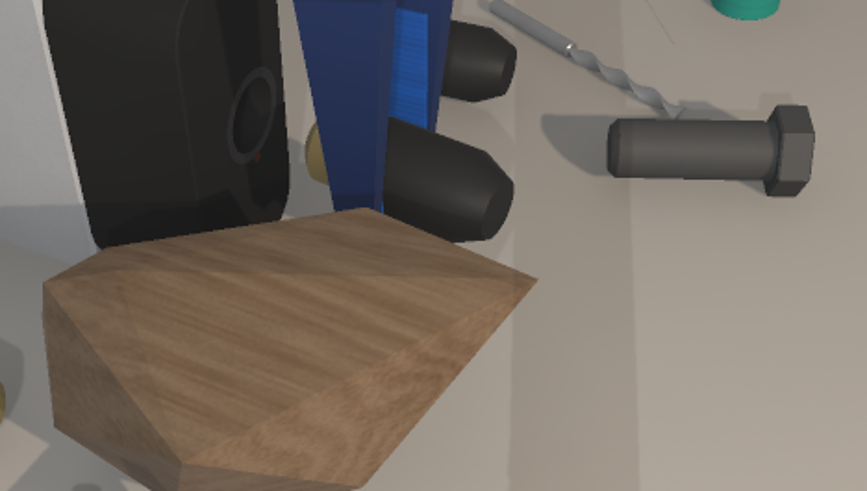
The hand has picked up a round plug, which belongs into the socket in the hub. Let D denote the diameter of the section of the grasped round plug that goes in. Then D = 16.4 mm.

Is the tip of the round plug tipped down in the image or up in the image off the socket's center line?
up
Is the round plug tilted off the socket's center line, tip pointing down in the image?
no
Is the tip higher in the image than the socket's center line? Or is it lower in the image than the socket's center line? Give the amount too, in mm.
lower, 1.1 mm
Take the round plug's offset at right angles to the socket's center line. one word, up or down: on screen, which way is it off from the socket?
down
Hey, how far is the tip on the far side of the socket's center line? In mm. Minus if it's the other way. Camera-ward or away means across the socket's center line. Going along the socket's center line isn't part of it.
0.1
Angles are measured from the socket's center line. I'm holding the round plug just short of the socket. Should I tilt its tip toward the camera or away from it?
Toward the camera.
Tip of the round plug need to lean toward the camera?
Yes
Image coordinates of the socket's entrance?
(252, 115)
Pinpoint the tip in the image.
(320, 139)
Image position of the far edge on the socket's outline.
(268, 120)
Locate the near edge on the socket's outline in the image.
(235, 111)
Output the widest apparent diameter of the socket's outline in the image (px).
79 px
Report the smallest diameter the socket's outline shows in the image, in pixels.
34 px
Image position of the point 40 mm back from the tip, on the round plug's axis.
(488, 206)
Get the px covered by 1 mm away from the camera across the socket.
2.1
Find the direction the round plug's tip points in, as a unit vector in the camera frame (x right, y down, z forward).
[-0.81, -0.39, 0.45]
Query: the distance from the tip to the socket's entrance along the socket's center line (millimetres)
16.6 mm
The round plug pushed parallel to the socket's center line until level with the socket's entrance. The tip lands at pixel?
(251, 120)
